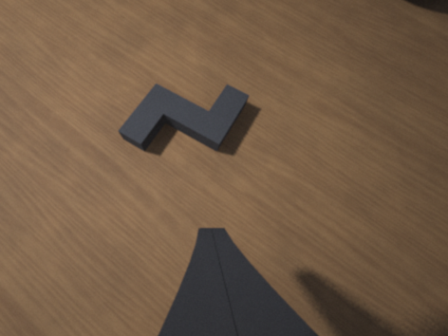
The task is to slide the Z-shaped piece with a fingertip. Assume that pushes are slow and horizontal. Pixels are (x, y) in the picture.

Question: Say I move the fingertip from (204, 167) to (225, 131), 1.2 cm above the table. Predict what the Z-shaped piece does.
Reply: It slides, and turns counterclockwise by about 15° (seen from above).
